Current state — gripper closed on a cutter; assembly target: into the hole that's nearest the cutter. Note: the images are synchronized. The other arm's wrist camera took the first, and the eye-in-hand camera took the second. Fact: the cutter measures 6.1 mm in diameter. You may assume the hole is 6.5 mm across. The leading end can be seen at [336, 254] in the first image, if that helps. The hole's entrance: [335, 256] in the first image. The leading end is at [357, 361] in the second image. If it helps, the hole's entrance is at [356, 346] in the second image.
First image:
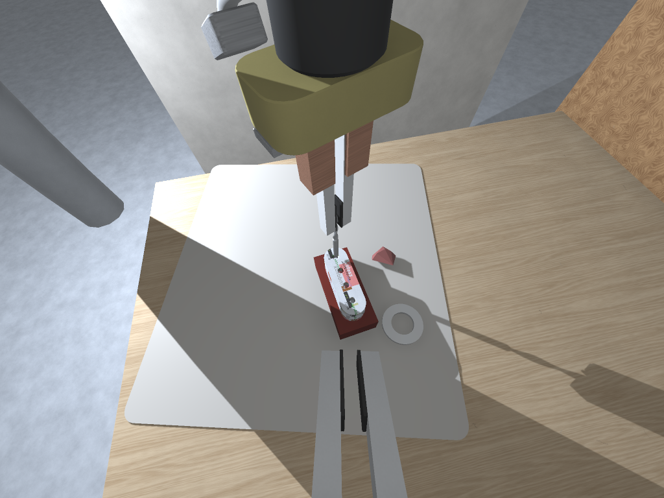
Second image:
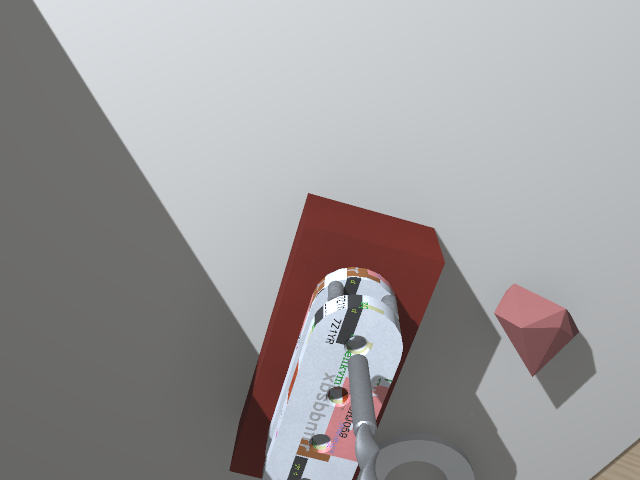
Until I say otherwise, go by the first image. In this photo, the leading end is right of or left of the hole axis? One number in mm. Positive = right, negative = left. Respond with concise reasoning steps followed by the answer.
Leading end at [336, 254], hole at [335, 256]
Gap along the axis ≈ 6.4 mm
Pushed straight in, it lands at [336, 257]
Its miss has a component of 0.6 px right
Scale that way ≈ 0.81 px/mm
Offset = 0.6 / 0.81 = 0.7 mm
Final answer: 0.7

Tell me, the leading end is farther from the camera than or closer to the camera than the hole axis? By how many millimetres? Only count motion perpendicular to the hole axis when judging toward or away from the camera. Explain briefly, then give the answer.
The first image: leading end at [336, 254], hole at [335, 256]
The second image: leading end at [357, 361], hole at [356, 346]
Let g be the gap along the axis, d the offset away from the first image's camera, and s the offset to the right in the first image
s ≈ 0.7 mm
In the first image it looks 2.4 mm out along the axis: 0.48 g + 0.88 d = 2.4
In the second image it looks 4.5 mm out along the axis: 0.55 g - 0.67 d + 0.49 s = 4.5
Solving: g = 6.5 mm, d = -0.8 mm
Final answer: 0.8 mm closer

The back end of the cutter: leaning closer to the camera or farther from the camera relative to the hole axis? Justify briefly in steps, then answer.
If it were straight, the cutter would be seen about 29° from end-on
It's seen about 33° from end-on
Its back end leans 33 - 29 = 4° farther from the camera, so its leading end points closer to the camera
Final answer: Farther

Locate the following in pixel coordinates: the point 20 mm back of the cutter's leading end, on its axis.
[335, 245]

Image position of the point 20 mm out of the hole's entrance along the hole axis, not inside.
[335, 248]

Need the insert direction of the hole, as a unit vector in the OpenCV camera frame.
[0.04, 0.48, 0.87]

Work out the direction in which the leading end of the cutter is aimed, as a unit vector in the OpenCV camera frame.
[0.04, 0.53, 0.84]

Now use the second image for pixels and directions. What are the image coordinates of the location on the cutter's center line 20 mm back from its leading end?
[362, 401]

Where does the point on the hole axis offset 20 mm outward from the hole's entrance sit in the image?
[358, 386]

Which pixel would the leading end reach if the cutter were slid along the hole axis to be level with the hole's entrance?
[357, 349]

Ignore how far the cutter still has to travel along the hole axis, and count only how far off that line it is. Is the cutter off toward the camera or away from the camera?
away from the camera
